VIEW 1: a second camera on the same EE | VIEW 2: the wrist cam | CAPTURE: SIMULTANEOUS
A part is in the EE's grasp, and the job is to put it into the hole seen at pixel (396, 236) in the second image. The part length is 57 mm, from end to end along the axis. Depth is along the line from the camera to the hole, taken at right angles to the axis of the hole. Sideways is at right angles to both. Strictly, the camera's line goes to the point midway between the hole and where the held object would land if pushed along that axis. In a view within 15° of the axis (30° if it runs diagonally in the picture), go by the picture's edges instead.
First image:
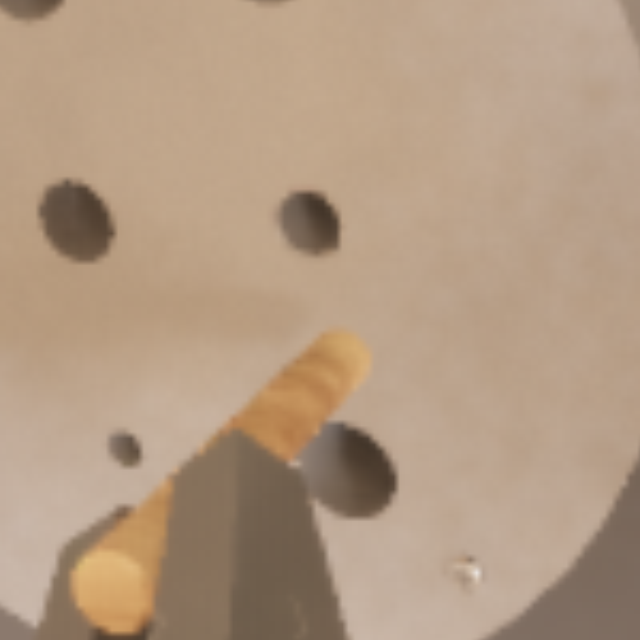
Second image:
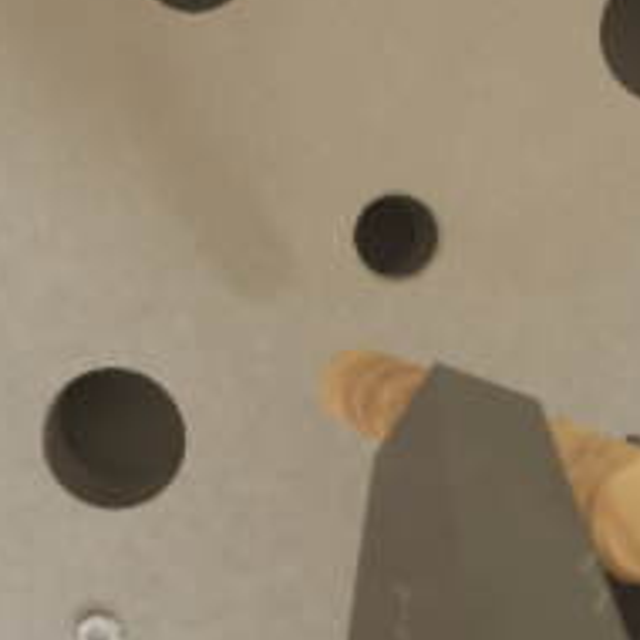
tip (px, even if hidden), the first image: (341, 357)
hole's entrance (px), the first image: (307, 224)
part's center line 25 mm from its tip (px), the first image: (261, 439)
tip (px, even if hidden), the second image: (357, 384)
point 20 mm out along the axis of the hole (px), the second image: (424, 238)
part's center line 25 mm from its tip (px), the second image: (453, 430)
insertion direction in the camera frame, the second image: [-0.05, 0.09, 0.99]
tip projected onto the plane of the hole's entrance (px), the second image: (347, 372)
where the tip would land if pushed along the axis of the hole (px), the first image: (380, 316)
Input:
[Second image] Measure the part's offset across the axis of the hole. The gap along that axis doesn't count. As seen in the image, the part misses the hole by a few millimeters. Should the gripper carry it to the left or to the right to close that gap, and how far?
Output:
To the right, 4.5 mm
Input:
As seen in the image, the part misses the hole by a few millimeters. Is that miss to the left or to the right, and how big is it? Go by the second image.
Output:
To the left, 4.5 mm
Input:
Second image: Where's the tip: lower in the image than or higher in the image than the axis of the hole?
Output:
lower
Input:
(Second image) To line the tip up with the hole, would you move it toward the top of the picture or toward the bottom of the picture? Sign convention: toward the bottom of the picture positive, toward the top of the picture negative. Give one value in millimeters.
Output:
-12.3
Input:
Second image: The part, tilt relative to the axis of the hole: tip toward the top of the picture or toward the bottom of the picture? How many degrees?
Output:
1.6° up
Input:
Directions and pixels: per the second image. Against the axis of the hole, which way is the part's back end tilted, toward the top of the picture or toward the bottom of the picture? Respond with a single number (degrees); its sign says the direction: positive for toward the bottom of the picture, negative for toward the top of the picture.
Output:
1.6
